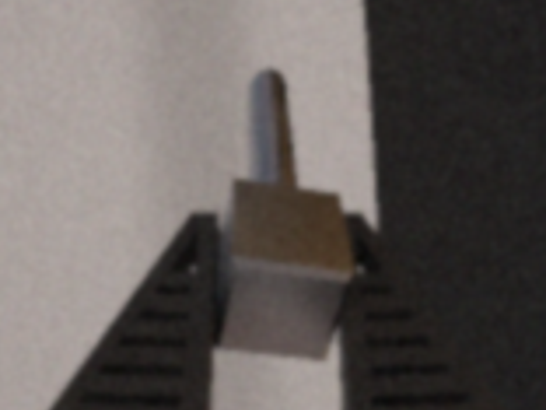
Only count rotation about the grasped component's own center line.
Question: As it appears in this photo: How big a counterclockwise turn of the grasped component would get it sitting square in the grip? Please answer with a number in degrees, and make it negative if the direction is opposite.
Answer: 12
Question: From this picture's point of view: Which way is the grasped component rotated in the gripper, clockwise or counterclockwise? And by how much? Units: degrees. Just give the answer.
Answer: 12° clockwise
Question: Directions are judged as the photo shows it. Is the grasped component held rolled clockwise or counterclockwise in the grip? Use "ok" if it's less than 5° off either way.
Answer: Clockwise
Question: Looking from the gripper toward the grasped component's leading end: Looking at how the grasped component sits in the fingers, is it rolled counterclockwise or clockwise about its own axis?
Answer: Clockwise
